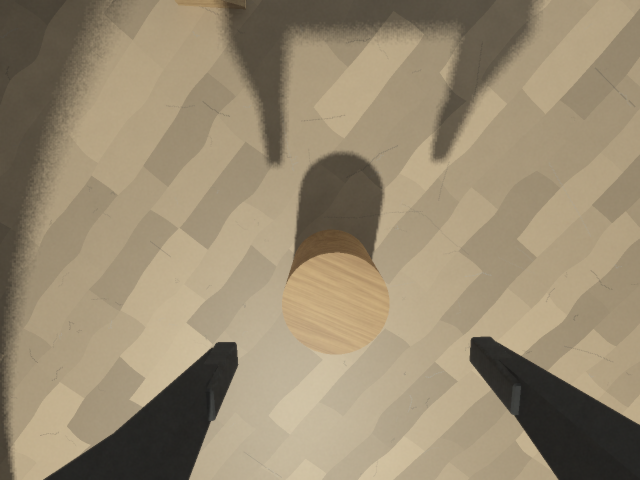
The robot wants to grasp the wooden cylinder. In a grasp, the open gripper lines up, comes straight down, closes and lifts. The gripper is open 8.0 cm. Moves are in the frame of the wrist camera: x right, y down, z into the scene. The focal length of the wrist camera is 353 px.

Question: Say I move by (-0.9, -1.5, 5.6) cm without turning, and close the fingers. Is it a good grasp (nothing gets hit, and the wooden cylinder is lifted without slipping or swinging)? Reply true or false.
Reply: true

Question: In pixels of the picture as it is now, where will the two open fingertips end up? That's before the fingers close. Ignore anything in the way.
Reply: (245, 289) and (404, 286)
